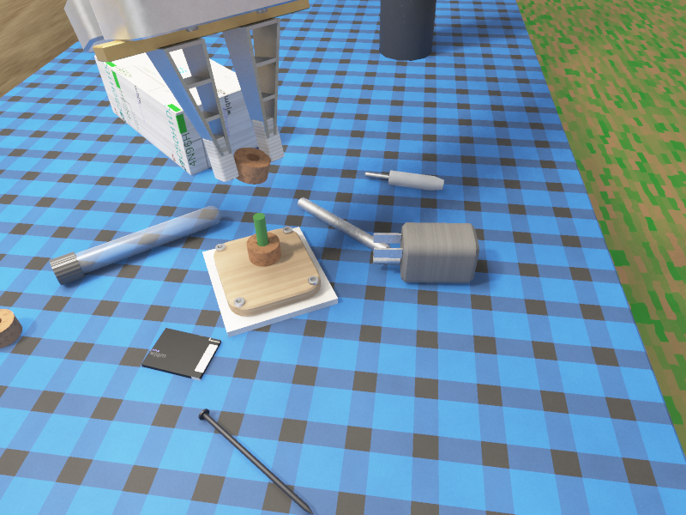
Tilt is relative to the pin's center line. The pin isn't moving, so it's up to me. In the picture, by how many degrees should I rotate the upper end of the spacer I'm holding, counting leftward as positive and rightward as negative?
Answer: 16.3°
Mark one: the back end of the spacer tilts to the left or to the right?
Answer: right
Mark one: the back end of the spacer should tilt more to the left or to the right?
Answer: left
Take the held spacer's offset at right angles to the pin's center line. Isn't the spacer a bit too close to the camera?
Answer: No
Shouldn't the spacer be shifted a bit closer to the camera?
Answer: Yes
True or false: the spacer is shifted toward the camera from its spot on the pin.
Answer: False
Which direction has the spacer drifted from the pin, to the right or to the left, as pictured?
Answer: It has drifted to the left.
